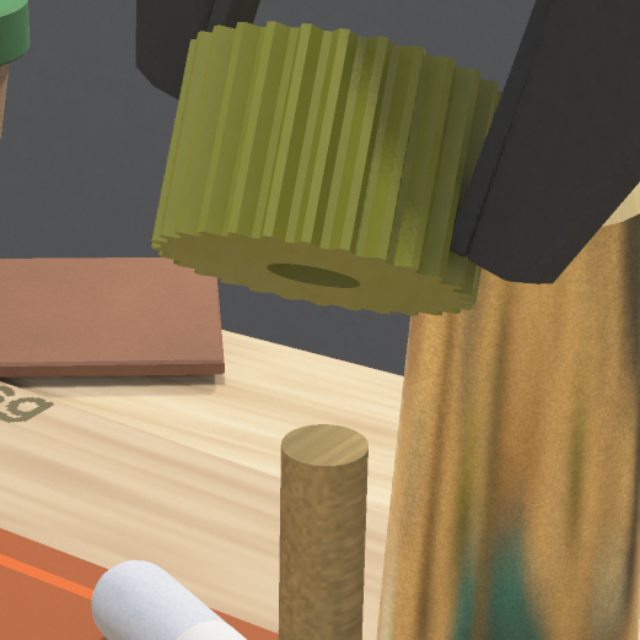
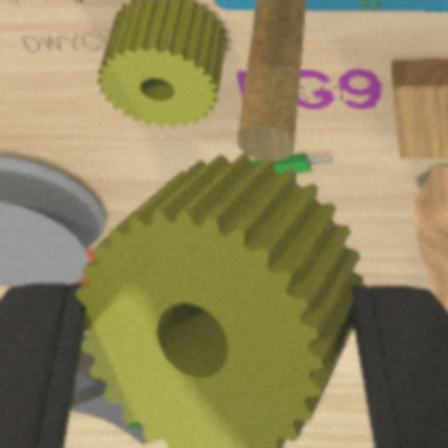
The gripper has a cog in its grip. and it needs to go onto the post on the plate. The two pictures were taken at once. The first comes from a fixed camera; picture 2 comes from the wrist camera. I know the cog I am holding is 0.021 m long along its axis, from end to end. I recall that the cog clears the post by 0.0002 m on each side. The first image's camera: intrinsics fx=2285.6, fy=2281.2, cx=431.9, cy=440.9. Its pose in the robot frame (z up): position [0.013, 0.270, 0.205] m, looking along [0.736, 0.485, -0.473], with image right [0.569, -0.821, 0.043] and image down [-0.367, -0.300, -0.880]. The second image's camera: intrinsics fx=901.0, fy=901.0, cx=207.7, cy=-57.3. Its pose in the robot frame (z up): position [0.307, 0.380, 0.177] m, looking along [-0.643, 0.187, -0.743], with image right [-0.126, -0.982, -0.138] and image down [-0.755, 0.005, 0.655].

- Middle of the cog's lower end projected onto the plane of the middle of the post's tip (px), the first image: [310, 449]

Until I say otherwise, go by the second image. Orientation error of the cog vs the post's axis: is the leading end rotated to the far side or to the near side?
Far side

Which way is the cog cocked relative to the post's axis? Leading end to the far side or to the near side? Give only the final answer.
Far side
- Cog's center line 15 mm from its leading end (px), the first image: [339, 135]
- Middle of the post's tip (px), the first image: [324, 444]
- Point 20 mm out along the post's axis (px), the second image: [253, 256]
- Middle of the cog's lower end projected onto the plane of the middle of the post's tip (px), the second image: [263, 150]
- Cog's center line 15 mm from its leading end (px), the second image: [211, 315]
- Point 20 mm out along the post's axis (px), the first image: [328, 274]
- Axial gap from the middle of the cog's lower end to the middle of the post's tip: 20.3 mm
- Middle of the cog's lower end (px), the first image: [313, 275]
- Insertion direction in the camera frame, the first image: [-0.04, 0.88, 0.47]
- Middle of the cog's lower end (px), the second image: [250, 264]
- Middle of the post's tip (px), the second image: [265, 143]

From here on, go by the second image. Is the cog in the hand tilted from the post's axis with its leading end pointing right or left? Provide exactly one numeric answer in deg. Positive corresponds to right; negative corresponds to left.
17

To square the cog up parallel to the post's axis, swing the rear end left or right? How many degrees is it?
17 degrees right

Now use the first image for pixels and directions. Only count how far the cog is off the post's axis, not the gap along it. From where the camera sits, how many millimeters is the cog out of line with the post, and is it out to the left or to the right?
1.6 mm, to the left

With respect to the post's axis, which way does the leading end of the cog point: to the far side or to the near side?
Near side
